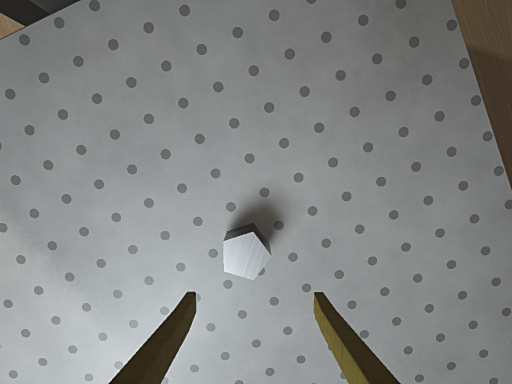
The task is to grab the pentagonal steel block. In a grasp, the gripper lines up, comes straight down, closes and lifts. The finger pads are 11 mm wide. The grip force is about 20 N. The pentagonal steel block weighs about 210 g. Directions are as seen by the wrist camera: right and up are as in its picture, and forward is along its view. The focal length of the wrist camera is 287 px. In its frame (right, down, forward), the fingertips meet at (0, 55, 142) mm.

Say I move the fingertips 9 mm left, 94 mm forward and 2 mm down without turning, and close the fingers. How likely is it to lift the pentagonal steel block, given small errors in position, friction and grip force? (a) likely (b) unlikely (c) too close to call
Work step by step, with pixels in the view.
Open fingertips: (208, 261) and (279, 261)
Their height above the table: 11 mm
Way in: clear.
The fingers overlap it by 17 mm from their tips.
Width at the pads: 31 mm
Once gripped, the pads press on it about 20° from head-on.
Weight: about 210 g
Center of mass: (245, 250), 11 mm horizontally from the middle of where it's gripped
The pads can hold that.
Answer: a

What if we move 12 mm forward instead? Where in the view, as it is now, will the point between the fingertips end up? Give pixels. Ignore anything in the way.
(255, 293)

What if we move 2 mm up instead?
(255, 298)

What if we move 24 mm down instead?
(255, 351)

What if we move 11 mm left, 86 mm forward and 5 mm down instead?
(240, 266)

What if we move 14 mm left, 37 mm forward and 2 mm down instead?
(233, 282)

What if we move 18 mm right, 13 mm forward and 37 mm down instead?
(287, 363)

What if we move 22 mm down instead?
(255, 346)

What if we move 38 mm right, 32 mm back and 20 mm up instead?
(354, 283)
